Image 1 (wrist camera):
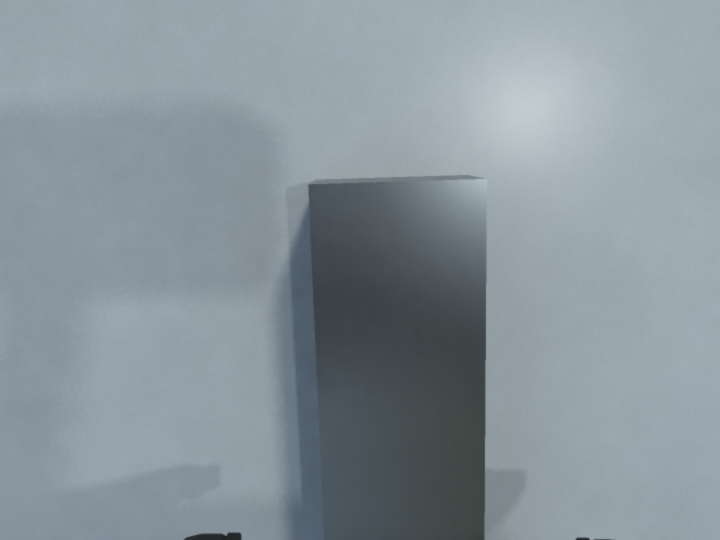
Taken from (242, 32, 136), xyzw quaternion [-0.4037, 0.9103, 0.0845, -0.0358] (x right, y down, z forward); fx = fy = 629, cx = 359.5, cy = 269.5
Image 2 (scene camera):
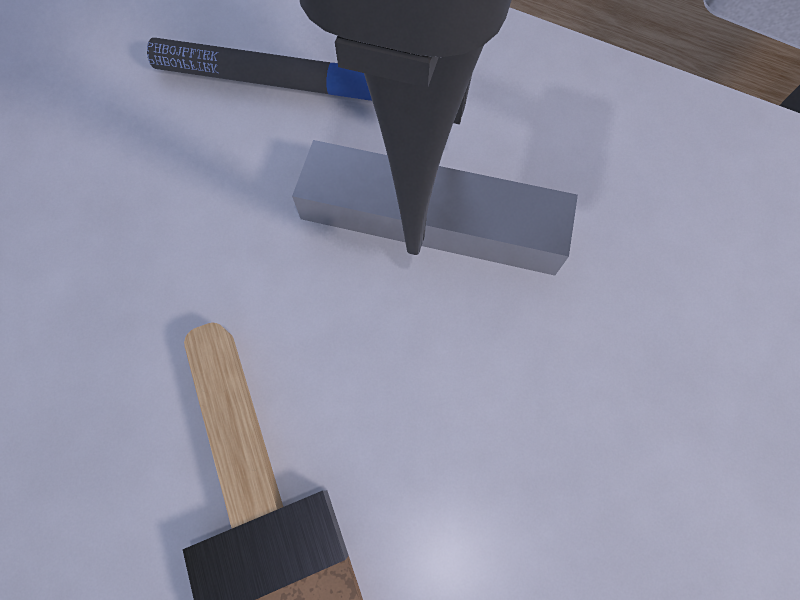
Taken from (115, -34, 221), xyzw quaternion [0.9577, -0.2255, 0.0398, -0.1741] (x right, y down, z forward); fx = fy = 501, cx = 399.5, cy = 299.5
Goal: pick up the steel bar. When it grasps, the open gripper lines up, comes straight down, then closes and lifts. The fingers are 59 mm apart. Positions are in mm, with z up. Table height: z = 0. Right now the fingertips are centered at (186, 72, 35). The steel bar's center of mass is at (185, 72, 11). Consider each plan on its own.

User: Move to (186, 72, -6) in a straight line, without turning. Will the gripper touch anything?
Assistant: Yes

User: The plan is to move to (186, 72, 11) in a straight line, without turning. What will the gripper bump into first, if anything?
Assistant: Nothing

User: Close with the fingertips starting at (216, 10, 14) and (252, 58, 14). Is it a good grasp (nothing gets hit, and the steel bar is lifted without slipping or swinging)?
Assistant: No

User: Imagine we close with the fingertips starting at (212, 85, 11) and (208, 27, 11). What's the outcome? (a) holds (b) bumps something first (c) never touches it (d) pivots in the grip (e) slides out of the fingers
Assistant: d

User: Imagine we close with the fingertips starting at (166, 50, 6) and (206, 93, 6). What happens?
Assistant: It's held firmly, and lifts cleanly.
